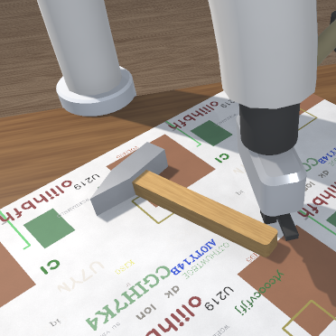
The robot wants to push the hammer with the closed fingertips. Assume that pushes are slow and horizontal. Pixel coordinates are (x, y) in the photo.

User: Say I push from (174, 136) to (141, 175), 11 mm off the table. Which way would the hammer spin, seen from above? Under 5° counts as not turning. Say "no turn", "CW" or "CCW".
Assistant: no turn
